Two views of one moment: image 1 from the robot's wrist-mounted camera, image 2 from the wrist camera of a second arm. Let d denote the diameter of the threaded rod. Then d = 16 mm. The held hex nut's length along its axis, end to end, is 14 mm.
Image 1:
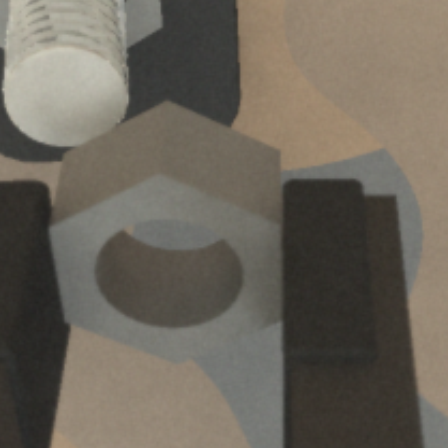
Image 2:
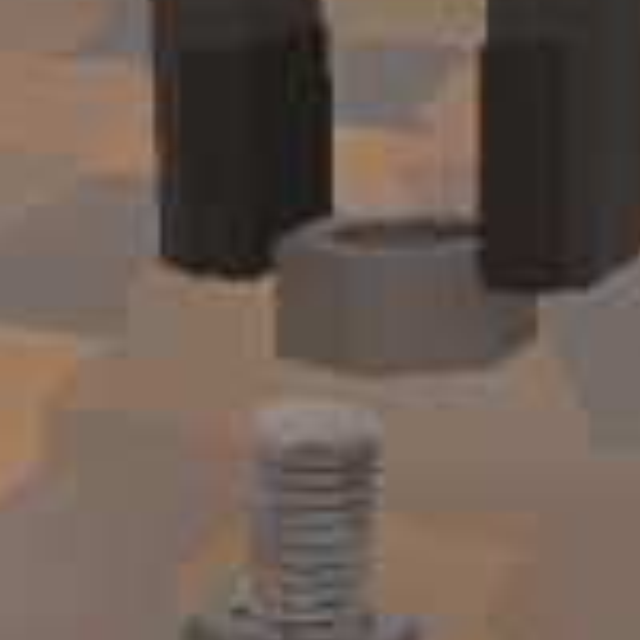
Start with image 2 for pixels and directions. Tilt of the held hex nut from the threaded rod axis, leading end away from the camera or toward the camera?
toward

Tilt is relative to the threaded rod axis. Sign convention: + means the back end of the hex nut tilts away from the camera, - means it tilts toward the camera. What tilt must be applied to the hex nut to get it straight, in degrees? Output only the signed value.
-3

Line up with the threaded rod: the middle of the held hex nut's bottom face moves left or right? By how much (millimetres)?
left, 9.5 mm

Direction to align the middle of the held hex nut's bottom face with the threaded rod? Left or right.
left

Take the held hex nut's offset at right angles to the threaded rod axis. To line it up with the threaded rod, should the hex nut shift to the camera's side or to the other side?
the other side

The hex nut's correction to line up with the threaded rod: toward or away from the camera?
Away
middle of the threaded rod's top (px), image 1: [65, 100]
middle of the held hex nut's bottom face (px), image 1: [176, 198]
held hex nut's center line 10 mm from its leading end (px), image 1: [170, 254]
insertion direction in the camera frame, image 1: [-0.08, -0.67, 0.74]
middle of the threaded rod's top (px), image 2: [317, 418]
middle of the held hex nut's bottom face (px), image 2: [406, 349]
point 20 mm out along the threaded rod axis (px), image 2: [330, 259]
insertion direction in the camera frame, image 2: [-0.01, 0.93, 0.36]
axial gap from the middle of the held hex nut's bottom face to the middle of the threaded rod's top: 12.7 mm
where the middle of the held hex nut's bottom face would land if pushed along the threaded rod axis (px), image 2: [396, 453]
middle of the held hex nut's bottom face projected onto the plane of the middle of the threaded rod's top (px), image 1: [170, 134]

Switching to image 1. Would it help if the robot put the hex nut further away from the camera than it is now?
No

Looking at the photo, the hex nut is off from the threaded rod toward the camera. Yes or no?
No
